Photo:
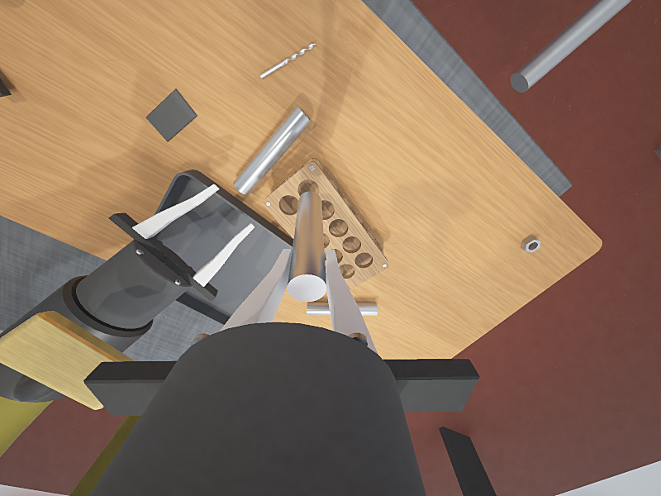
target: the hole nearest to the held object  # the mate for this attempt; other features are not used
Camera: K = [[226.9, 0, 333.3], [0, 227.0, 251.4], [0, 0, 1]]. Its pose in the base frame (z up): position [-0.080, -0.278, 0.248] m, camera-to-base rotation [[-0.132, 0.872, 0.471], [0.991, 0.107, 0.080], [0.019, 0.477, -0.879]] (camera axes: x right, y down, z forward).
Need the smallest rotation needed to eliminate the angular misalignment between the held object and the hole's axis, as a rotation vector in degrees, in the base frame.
[4, -8, 0]
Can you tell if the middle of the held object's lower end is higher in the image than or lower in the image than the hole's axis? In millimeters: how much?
lower, 1 mm
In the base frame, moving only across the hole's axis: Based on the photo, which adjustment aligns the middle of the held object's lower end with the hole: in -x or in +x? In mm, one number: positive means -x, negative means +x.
1
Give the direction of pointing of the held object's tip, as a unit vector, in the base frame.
[-0.14, -0.07, -0.99]
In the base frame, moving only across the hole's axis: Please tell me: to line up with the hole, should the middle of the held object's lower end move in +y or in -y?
-y
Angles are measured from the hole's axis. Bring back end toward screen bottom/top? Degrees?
Toward screen top, 8.7°
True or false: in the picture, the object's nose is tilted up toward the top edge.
True
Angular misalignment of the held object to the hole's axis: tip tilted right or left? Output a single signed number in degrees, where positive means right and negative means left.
-2.8
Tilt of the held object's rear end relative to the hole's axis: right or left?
right
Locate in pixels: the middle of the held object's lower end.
(310, 202)
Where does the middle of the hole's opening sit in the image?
(308, 190)
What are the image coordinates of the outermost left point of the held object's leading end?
(298, 202)
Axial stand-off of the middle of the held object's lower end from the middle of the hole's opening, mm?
Unclear when looking along the axis: roughly 23 to 46 mm. A side view would help.
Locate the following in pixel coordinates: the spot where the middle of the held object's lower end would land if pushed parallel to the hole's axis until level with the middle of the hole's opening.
(312, 192)
